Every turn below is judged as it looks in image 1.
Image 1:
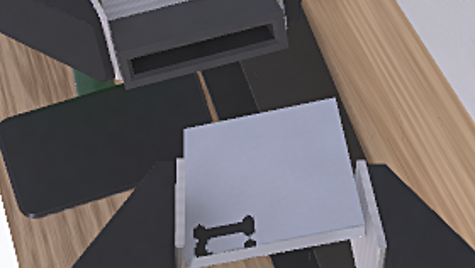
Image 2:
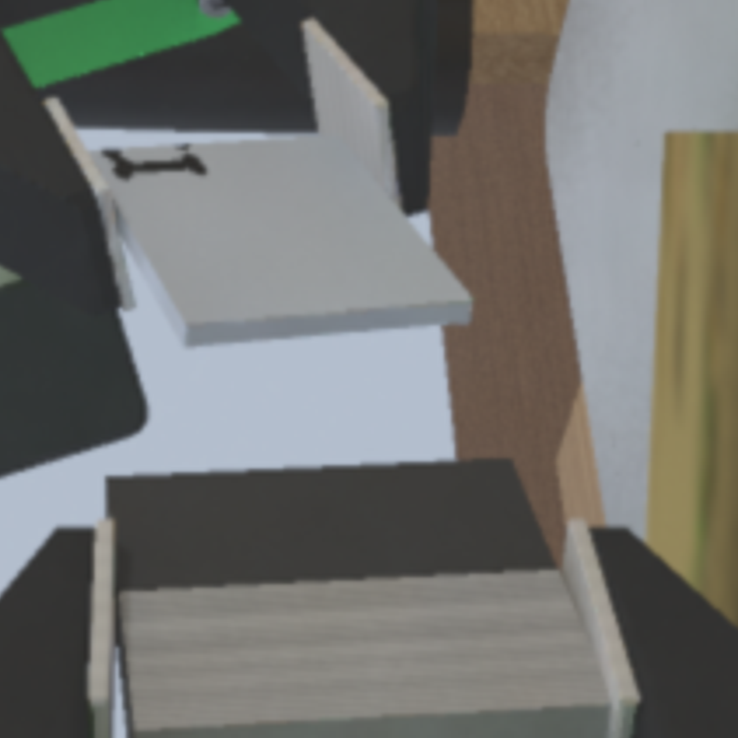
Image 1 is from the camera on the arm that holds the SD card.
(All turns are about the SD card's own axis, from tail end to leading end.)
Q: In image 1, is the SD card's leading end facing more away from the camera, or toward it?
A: away

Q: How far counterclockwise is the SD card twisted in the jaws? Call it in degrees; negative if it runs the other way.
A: 15

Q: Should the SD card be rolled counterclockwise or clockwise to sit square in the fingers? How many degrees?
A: clockwise, 15°
